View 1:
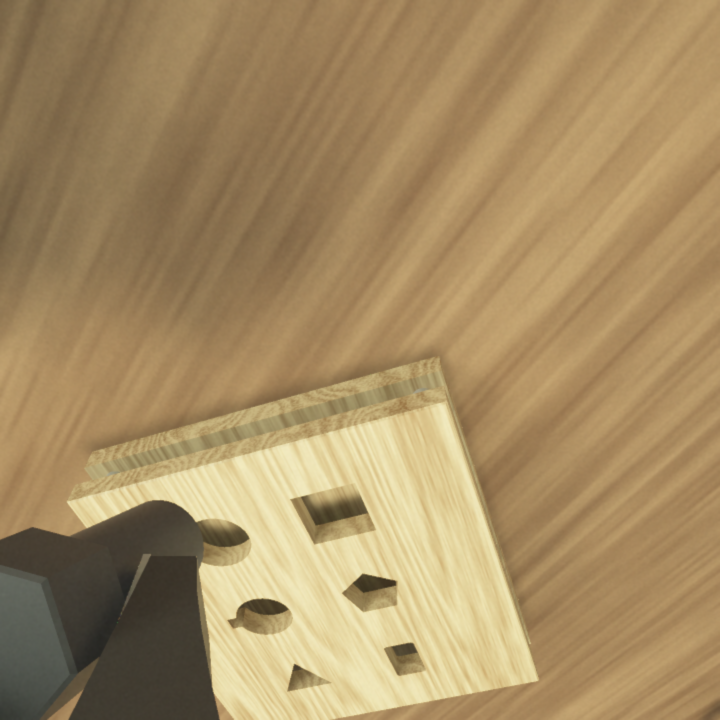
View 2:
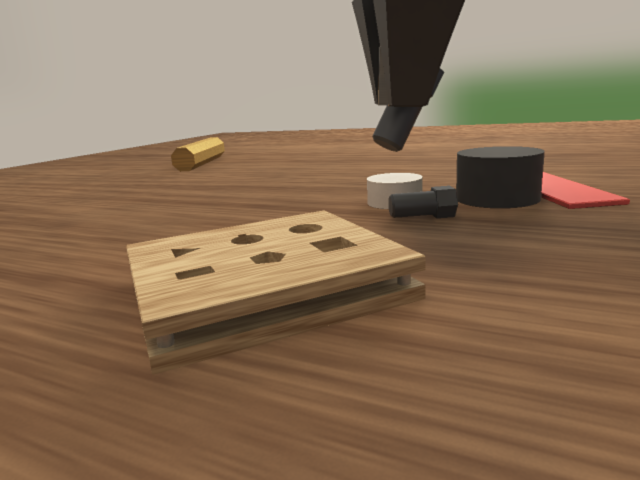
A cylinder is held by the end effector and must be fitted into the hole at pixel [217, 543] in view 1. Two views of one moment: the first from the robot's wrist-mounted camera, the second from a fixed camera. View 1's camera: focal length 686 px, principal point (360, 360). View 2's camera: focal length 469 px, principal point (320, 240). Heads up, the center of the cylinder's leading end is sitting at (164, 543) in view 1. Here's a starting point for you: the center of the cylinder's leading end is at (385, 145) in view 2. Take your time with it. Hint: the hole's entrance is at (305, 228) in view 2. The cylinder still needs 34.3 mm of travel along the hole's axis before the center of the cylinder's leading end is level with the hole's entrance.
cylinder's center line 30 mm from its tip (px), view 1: (37, 619)
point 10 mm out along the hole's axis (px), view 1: (208, 578)
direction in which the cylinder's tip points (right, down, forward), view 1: [0.19, -0.02, 0.98]
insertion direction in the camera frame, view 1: [0.00, -0.54, 0.84]
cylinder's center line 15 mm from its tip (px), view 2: (400, 113)
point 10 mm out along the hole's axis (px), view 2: (303, 206)
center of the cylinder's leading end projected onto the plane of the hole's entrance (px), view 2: (387, 222)
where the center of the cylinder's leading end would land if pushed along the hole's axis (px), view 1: (207, 410)
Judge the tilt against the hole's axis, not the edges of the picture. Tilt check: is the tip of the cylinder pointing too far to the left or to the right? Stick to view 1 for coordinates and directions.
right
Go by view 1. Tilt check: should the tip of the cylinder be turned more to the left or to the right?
left
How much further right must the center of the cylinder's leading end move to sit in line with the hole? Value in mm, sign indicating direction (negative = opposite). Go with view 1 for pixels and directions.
+9
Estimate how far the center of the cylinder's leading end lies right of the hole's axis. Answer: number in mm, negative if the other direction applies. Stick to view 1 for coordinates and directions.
-9
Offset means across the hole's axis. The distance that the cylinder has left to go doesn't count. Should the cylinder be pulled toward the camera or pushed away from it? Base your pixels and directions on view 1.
pushed
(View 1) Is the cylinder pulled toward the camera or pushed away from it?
pulled
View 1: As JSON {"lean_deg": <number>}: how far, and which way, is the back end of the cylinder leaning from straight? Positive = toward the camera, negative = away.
{"lean_deg": 27}
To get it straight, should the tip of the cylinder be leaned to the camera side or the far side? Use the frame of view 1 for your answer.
Lean it 27° to the camera side.
